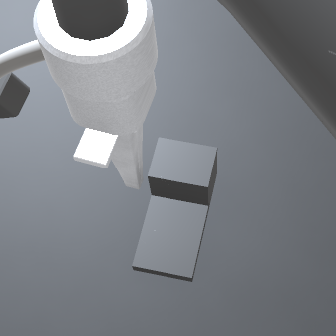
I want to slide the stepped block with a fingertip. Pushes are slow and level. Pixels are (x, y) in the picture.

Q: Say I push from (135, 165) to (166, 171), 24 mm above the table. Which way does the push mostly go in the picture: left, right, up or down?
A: right

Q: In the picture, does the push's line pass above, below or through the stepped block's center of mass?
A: Above it

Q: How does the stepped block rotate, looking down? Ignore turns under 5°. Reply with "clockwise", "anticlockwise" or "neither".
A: clockwise
